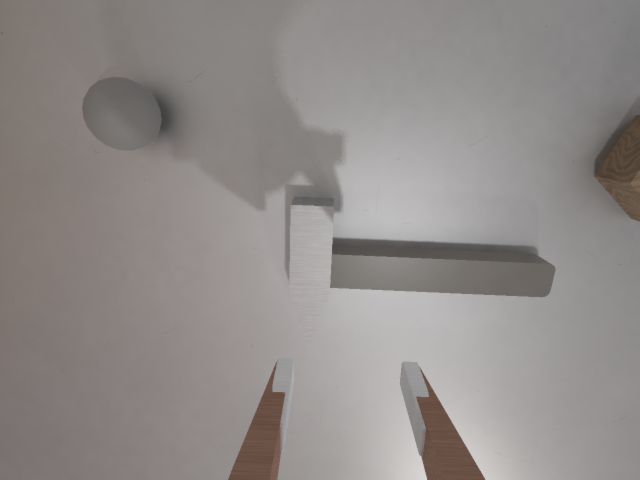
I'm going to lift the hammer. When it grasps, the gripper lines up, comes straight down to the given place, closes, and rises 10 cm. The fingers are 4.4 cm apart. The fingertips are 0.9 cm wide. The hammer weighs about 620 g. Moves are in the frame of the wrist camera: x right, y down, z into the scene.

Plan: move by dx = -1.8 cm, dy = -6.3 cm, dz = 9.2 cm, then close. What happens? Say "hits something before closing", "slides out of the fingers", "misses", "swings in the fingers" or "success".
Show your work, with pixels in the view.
Open fingertips: (277, 226) and (343, 228)
Their height above the table: 3.2 cm
Way in: clear.
Between the pads: nothing. They close 0.3 cm short of it.
Answer: misses
